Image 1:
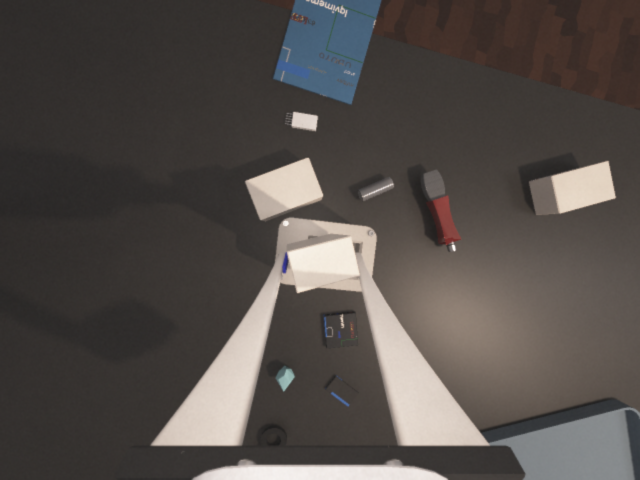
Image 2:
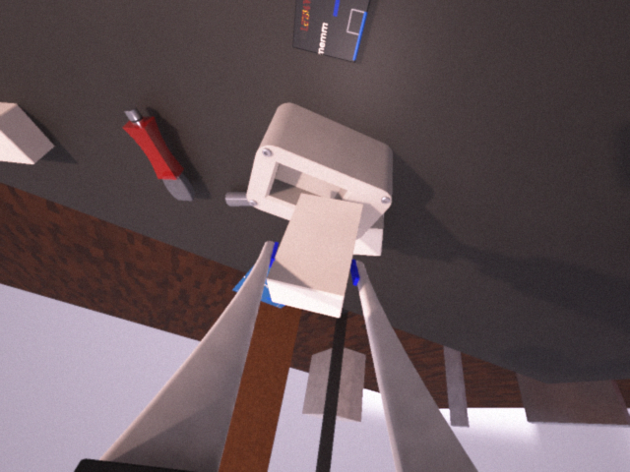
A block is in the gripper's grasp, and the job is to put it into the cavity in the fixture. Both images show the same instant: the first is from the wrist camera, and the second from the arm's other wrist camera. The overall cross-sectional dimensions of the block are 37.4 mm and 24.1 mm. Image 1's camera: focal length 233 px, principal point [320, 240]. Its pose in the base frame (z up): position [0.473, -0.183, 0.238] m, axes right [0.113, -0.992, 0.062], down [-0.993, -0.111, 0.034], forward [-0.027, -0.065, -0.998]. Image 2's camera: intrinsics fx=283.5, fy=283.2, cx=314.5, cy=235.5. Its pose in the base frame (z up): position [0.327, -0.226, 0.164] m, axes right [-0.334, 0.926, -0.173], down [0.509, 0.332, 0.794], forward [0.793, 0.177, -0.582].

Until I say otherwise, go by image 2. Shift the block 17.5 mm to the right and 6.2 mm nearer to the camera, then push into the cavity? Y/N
No. That move goes the wrong way. Tilt the block's back end 4 degrees to the right, pivoting on its tip. Turn it 20 degrees clockwise, as seen from its back end. Shift the block 17.5 mm to the left and 6.2 mm nearer to the camera. Then push it straight in.
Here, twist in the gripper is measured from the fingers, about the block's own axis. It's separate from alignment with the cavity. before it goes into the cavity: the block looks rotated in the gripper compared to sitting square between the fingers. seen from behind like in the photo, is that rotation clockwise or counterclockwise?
counterclockwise
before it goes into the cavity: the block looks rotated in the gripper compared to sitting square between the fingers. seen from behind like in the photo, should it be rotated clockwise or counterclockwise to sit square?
clockwise
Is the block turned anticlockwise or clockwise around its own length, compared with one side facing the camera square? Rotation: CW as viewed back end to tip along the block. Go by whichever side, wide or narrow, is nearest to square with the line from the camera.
Anticlockwise
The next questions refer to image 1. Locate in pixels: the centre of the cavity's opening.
[333, 257]
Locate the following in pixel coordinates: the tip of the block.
[312, 252]
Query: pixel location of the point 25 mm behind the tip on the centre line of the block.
[316, 256]
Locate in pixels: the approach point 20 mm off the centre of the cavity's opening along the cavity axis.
[336, 260]
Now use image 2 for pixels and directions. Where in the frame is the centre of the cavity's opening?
[305, 195]
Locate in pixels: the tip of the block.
[330, 211]
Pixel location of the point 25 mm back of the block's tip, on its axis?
[321, 242]
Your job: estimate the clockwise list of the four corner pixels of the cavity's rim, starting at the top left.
[278, 165], [347, 192], [328, 220], [267, 197]
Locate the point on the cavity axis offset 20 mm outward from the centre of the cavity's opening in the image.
[299, 220]
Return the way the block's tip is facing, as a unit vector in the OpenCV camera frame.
[0.25, -0.76, 0.60]
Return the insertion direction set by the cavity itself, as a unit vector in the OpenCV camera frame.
[0.17, -0.79, 0.58]
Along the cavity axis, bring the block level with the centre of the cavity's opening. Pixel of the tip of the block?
[331, 208]
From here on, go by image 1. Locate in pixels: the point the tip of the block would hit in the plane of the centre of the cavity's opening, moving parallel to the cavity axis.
[312, 252]
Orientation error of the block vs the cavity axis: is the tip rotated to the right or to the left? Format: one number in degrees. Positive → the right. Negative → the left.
-5
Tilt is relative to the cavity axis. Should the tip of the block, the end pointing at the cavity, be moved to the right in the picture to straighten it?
Yes
